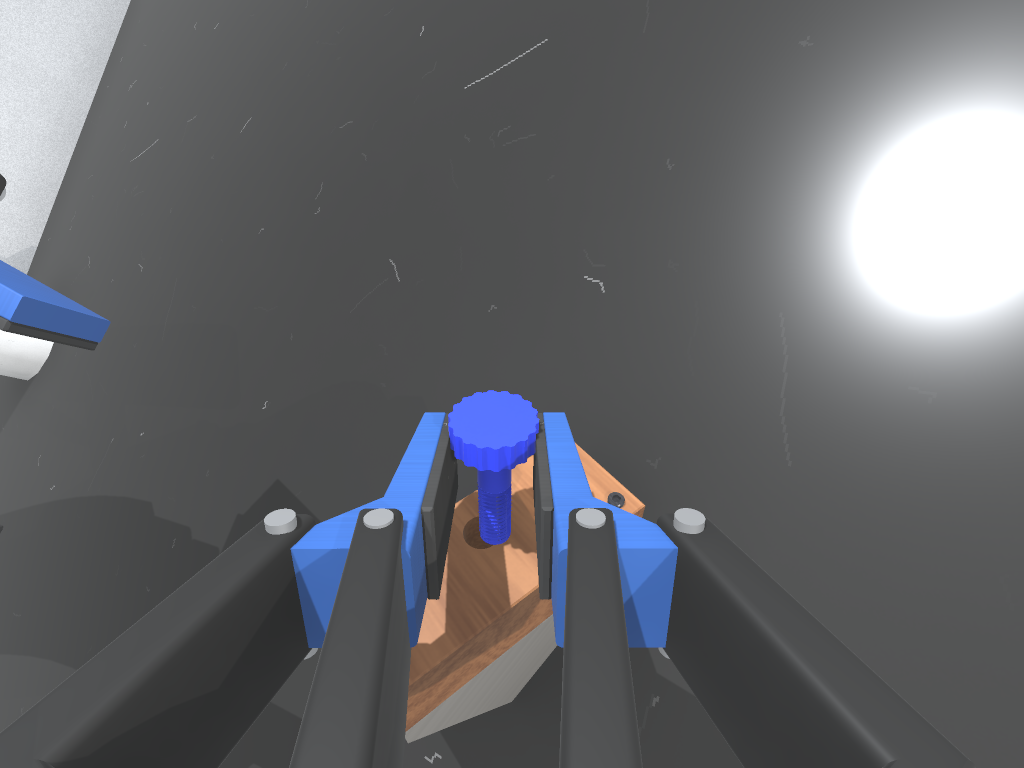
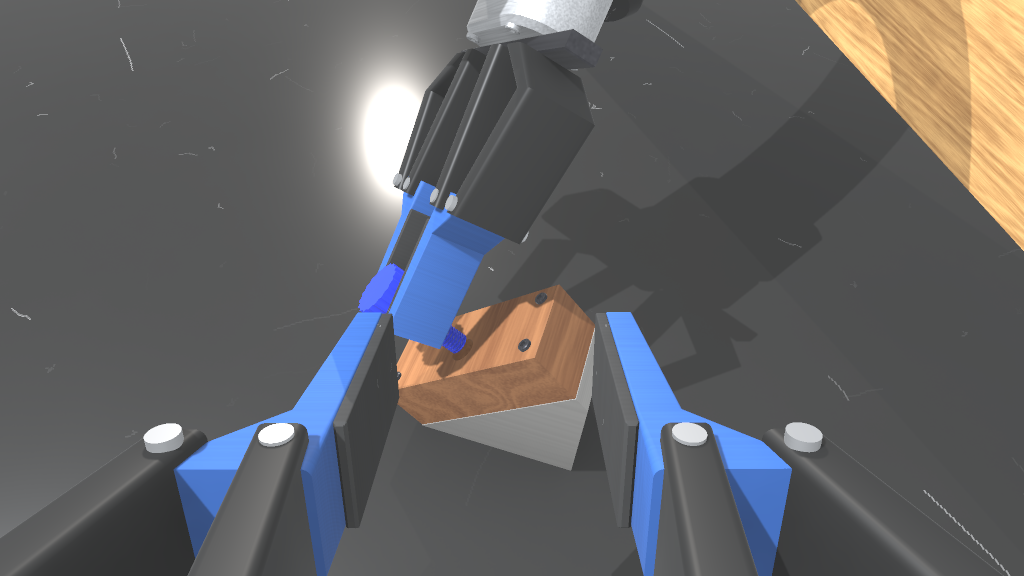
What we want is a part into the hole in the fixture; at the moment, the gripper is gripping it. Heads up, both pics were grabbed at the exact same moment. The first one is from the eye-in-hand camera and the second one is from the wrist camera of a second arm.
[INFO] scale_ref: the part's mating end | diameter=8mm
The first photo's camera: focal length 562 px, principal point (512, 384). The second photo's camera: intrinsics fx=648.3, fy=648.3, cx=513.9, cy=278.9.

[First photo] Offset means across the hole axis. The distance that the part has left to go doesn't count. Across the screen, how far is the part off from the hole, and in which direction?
3 mm to the right

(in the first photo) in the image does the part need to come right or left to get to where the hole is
left

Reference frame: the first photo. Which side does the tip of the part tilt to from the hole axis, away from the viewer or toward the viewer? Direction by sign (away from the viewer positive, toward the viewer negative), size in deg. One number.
-7

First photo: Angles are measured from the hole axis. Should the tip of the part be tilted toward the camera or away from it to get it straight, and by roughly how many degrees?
Away from the camera, 7°

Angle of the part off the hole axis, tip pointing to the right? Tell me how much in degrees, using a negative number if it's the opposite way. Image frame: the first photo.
-1

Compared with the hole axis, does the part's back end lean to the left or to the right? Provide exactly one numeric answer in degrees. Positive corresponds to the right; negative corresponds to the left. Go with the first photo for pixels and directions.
+1

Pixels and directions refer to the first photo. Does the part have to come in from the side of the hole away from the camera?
No
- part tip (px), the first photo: (495, 532)
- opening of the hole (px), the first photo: (481, 532)
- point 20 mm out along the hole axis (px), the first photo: (478, 485)
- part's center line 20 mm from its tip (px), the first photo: (494, 476)
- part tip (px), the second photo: (459, 344)
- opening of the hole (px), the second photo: (462, 349)
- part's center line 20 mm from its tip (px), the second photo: (417, 315)
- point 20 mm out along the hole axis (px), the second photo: (425, 314)
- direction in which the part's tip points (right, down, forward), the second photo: [0.69, 0.55, 0.46]
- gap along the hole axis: 1 mm
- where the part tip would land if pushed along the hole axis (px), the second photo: (460, 345)
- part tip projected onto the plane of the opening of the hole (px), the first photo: (495, 534)

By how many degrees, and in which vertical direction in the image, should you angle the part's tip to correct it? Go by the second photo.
7° down

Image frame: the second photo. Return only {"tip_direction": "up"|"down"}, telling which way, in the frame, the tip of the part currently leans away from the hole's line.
{"tip_direction": "up"}

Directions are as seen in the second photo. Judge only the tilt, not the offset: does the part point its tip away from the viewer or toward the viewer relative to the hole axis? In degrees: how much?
1° toward
